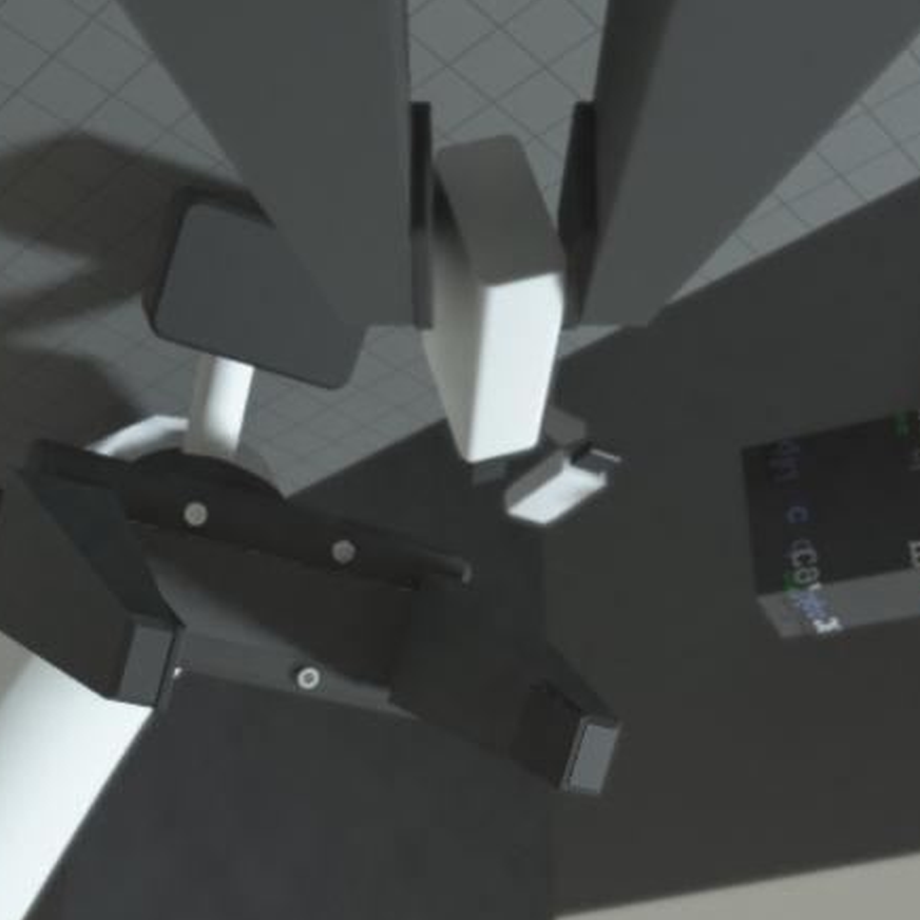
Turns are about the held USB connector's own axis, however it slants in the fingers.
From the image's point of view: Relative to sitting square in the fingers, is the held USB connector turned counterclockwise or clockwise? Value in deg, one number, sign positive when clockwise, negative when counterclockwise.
-16.6
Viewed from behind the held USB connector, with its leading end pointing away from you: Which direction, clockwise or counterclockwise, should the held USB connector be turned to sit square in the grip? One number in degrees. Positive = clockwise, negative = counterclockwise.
+16.6
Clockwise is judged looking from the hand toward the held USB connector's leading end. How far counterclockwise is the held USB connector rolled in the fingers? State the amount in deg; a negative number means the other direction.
+16.6
